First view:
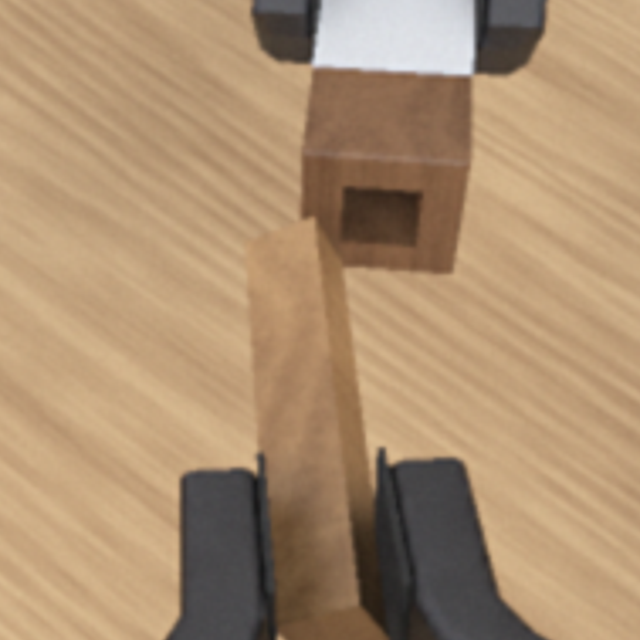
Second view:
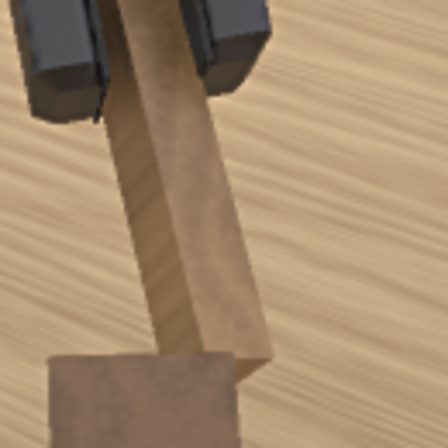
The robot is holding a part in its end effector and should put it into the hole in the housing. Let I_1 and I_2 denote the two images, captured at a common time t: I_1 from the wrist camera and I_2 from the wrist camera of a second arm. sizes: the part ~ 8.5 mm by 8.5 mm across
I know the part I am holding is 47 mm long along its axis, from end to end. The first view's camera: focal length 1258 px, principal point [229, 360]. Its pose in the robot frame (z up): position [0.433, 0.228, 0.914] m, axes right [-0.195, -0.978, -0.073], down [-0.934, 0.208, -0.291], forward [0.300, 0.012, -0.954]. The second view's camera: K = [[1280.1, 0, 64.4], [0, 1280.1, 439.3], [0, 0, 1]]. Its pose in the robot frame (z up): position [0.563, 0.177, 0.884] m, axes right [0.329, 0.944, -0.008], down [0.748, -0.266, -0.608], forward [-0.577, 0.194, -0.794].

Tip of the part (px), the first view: [293, 252]
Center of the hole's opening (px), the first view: [380, 217]
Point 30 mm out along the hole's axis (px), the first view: [363, 439]
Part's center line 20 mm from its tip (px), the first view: [308, 393]
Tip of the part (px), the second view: [220, 374]
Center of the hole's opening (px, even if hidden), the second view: [135, 382]
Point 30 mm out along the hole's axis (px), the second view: [123, 120]
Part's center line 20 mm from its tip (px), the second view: [178, 205]
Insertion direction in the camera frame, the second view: [0.03, 0.96, -0.28]
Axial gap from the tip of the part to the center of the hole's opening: 2.1 mm
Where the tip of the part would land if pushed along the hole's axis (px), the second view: [221, 393]
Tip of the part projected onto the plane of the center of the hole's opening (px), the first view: [295, 238]

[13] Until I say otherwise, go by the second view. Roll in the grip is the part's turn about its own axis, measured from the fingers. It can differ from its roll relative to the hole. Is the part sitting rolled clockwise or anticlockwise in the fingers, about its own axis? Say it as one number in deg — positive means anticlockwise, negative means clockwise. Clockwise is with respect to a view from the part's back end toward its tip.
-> 24

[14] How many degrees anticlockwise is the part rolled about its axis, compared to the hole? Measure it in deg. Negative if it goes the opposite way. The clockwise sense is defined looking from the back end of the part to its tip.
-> 24

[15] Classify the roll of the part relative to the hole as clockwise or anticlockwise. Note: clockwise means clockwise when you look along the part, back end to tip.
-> Anticlockwise

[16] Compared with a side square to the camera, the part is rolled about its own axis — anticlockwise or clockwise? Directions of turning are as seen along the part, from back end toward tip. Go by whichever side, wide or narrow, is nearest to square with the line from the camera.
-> Anticlockwise

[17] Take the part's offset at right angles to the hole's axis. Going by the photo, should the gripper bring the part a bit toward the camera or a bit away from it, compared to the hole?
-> A bit toward the camera, 5.4 mm.

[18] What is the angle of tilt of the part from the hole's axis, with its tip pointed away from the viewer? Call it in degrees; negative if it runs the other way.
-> 1

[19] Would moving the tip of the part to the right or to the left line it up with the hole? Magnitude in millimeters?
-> 8.8 mm left

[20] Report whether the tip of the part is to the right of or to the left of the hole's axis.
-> Right

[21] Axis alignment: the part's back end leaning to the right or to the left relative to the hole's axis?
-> Left

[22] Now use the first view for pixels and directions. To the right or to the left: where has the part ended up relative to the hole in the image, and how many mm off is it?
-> To the left, 9.2 mm

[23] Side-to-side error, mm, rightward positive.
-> -9.2 mm
